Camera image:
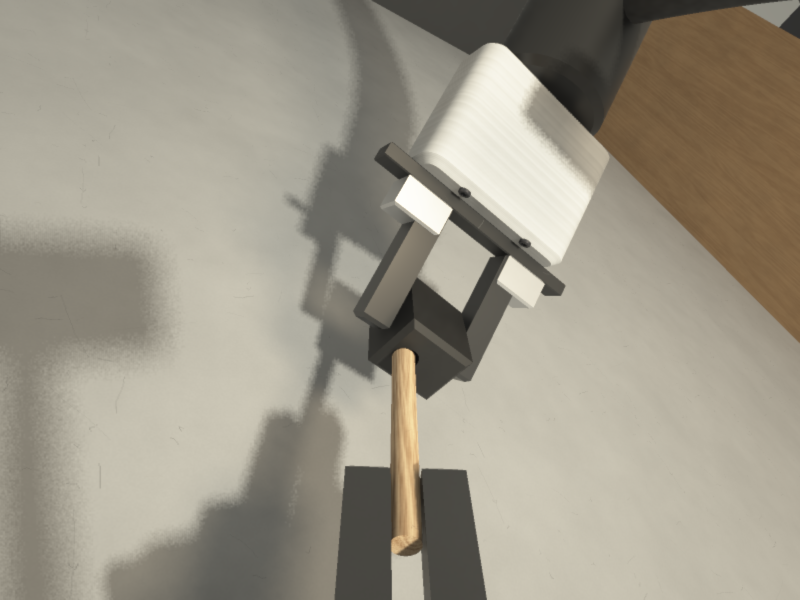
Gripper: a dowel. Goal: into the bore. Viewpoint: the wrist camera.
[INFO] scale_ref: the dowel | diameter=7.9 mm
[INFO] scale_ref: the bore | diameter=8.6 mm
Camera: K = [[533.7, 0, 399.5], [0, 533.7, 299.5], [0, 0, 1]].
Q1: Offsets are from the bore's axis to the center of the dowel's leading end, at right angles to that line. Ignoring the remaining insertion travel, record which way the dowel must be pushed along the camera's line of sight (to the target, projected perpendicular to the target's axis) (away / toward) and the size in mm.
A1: Away, 1.8 mm

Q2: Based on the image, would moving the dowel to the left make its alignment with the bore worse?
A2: Yes

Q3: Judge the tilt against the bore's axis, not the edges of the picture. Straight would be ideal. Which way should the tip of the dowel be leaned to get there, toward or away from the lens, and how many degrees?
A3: Toward the lens, 2°
